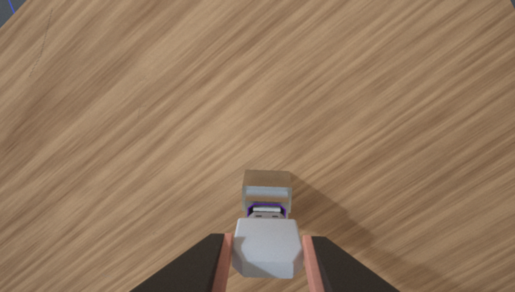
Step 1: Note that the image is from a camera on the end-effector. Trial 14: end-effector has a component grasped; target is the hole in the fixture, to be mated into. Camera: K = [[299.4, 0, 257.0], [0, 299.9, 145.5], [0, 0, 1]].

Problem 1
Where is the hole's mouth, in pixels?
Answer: (266, 210)
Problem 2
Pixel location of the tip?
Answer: (266, 217)
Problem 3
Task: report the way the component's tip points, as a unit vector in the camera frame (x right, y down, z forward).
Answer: [0.02, -0.17, 0.99]
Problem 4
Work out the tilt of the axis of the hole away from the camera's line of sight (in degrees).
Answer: 29.0°
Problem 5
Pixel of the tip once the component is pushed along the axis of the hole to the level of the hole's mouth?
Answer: (266, 209)
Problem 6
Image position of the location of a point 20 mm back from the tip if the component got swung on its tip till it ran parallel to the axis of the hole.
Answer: (266, 249)
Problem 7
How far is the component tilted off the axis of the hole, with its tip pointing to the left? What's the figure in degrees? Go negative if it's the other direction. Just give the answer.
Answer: 0.3
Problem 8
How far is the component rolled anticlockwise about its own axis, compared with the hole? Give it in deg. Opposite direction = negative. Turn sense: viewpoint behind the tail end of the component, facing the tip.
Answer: 0.9
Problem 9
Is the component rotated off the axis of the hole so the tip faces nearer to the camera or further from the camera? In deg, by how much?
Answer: Further, 7.0°
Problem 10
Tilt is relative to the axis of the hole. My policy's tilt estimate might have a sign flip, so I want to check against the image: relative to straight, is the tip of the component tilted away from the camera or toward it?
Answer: The tip is tilted away from the camera.
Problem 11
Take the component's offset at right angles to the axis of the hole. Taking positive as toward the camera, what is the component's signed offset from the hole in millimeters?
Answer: +0.8 mm
